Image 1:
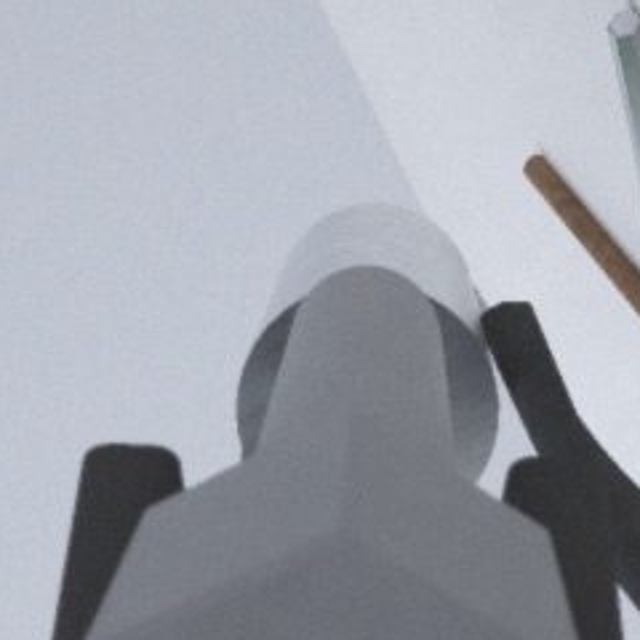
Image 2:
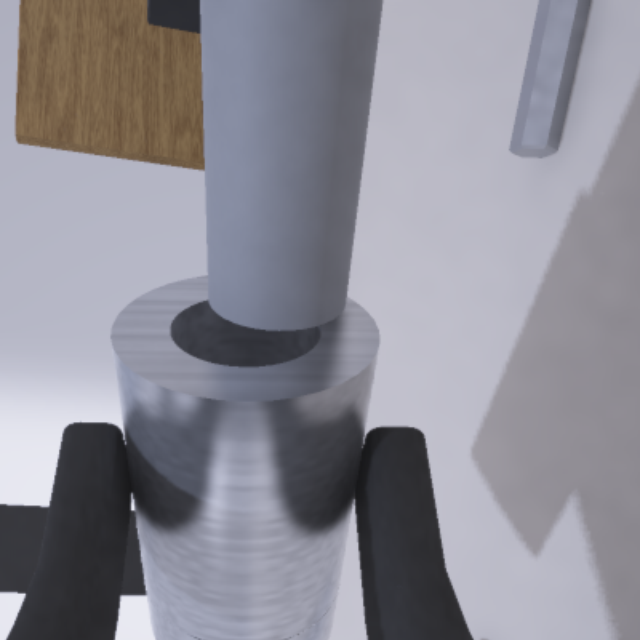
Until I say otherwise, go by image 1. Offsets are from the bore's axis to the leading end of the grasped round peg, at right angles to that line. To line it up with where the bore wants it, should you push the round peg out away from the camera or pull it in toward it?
Push out
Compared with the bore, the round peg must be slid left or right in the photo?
Right
